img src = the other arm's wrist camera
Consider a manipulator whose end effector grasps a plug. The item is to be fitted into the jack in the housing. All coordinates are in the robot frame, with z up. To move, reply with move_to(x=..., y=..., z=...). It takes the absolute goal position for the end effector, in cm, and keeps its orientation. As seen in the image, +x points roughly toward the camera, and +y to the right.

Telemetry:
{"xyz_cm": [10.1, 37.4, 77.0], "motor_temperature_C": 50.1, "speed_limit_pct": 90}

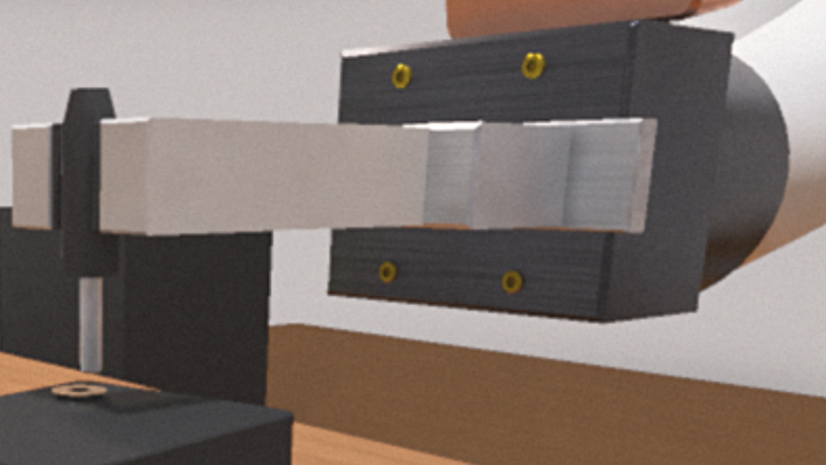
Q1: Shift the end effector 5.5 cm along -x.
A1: move_to(x=4.6, y=37.4, z=77.0)
